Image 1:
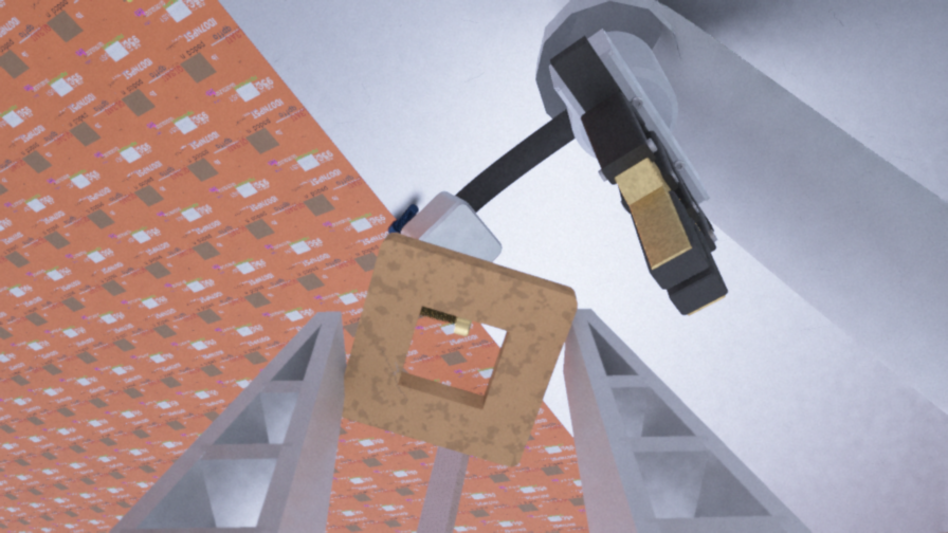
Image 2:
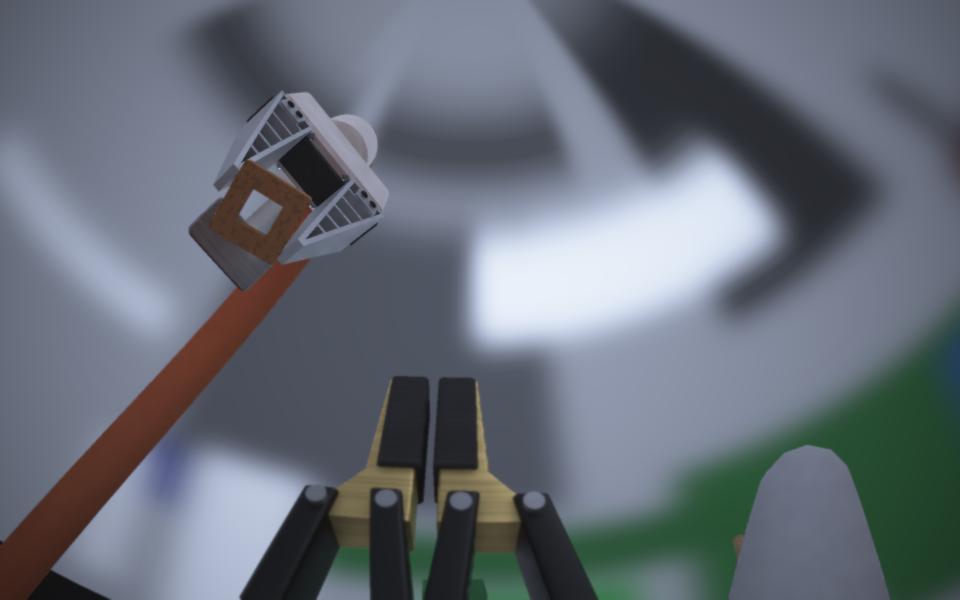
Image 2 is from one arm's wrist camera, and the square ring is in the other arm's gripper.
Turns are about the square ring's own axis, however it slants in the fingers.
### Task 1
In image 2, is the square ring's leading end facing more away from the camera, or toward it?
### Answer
toward

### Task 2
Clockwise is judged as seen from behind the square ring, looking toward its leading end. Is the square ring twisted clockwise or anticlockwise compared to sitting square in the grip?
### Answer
clockwise

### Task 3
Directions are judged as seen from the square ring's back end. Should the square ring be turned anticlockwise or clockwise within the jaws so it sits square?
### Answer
anticlockwise

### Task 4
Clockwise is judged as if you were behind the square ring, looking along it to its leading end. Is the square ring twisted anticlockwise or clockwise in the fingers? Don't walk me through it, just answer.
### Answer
clockwise

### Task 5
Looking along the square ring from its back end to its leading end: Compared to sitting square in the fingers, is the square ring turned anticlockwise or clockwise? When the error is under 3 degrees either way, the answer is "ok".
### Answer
clockwise
